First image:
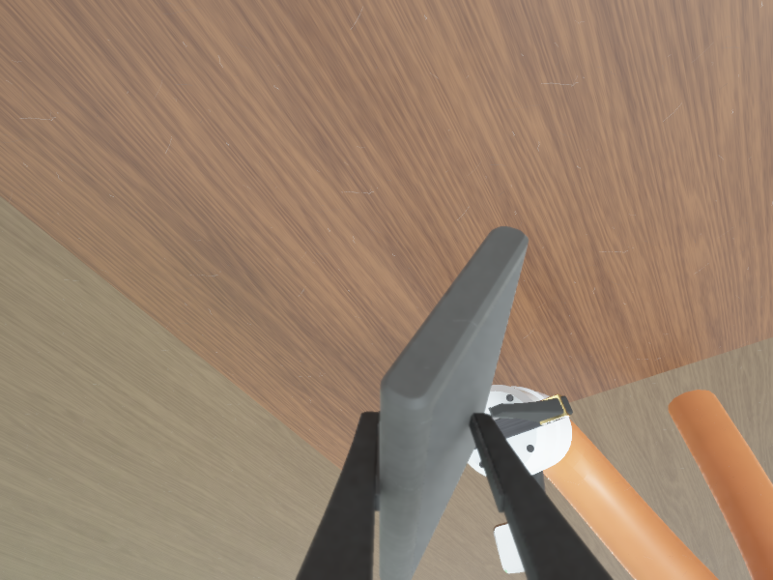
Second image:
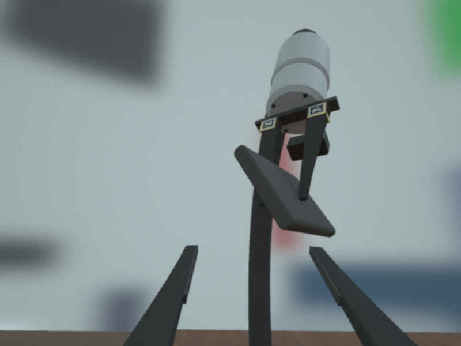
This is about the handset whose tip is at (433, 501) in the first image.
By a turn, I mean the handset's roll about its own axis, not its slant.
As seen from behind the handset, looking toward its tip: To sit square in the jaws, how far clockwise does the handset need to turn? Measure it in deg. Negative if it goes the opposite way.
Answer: -30

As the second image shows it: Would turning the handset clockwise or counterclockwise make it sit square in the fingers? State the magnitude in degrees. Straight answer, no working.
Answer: clockwise, 30°
